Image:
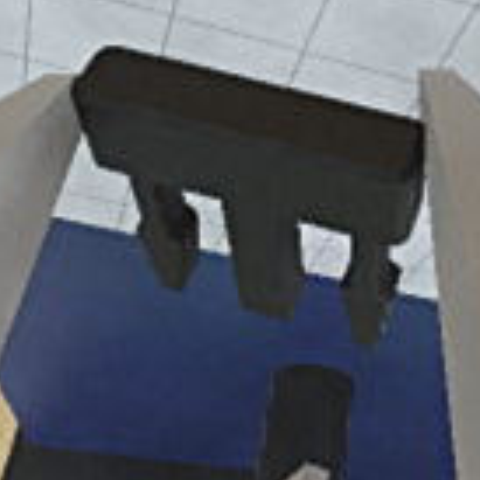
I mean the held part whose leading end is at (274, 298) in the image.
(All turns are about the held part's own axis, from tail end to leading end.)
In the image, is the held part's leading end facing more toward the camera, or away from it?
away

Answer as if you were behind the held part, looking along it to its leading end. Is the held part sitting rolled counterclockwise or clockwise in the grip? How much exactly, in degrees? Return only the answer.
19 deg clockwise

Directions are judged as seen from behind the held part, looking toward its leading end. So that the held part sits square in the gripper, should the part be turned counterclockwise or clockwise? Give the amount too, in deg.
19 deg counterclockwise

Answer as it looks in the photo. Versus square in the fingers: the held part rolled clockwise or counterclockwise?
clockwise

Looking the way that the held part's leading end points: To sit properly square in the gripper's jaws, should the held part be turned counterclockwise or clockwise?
counterclockwise
